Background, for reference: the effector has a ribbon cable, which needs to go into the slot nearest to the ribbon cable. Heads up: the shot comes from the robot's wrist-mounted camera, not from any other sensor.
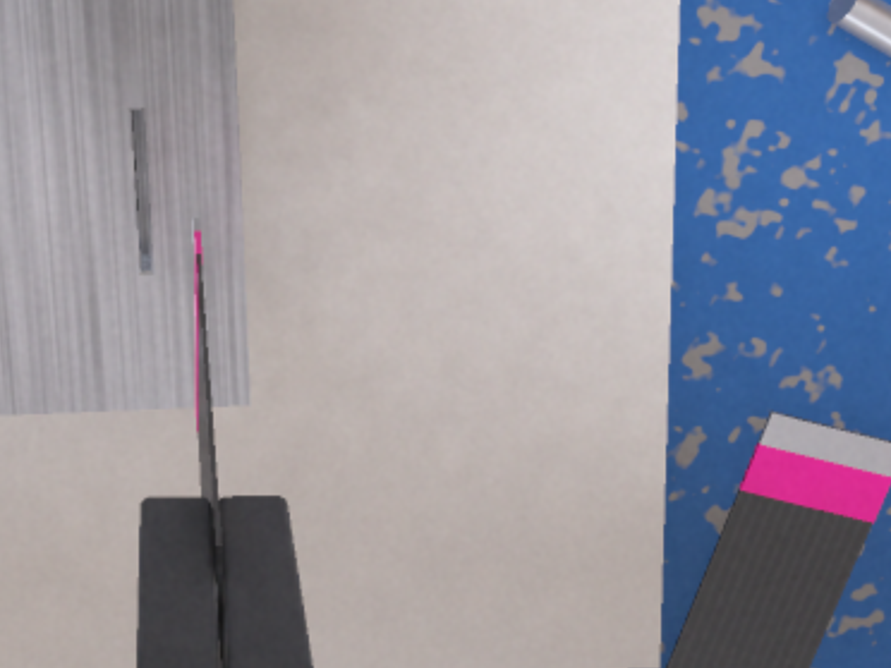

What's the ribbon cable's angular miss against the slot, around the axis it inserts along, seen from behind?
3 degrees clockwise
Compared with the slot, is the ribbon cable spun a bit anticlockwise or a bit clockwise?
clockwise
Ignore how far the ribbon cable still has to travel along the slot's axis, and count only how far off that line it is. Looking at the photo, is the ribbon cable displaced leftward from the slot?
No
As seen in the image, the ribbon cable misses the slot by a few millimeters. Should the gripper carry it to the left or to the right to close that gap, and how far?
To the left, 5.3 mm
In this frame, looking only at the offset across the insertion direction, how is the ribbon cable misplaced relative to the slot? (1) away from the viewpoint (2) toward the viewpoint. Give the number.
1
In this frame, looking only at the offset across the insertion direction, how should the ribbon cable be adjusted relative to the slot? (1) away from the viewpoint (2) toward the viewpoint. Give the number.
2
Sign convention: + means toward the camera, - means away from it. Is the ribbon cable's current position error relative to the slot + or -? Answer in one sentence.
The error is -.
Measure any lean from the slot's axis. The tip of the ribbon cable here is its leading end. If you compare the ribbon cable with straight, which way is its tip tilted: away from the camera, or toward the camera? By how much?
Away from the camera, 6 degrees
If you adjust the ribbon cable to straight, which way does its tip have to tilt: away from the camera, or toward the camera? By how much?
Toward the camera, 6 degrees
